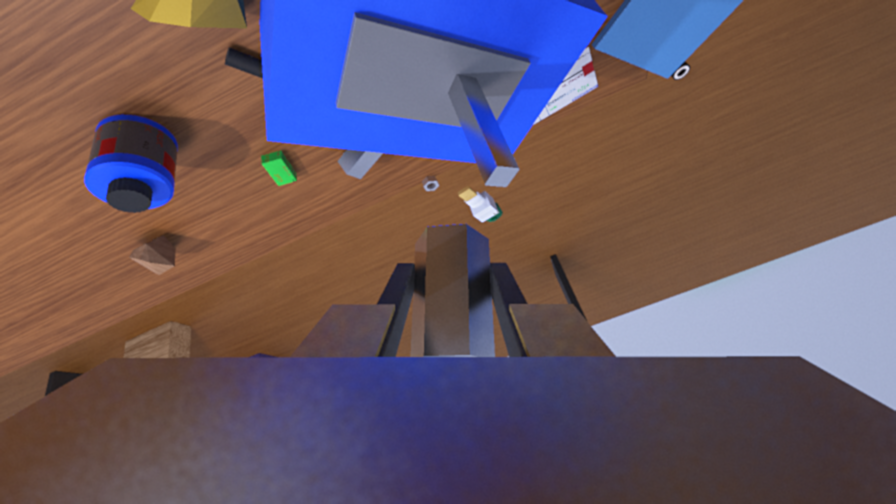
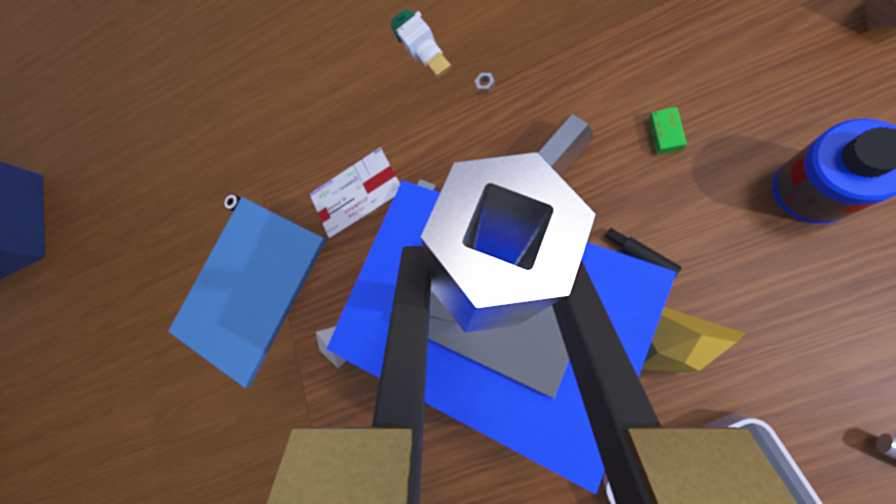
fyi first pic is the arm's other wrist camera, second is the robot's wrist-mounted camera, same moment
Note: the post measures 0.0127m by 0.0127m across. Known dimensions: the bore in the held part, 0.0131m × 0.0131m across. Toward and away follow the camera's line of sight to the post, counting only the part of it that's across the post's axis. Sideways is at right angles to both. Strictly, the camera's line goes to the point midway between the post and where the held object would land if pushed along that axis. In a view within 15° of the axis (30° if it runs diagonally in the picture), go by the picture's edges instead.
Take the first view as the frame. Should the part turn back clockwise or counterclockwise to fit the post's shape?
clockwise
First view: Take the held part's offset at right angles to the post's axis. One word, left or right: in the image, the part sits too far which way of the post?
left
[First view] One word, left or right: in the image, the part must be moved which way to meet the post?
right
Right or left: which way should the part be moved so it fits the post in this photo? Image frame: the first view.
right
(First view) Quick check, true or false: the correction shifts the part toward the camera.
False
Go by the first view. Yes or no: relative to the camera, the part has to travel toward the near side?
No
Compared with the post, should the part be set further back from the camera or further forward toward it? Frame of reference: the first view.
Further back
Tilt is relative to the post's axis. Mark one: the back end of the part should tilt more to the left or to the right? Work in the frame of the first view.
right
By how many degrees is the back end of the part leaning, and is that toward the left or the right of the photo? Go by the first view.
16°, toward the left.
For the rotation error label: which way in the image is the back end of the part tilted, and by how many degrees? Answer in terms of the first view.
Left, 16°
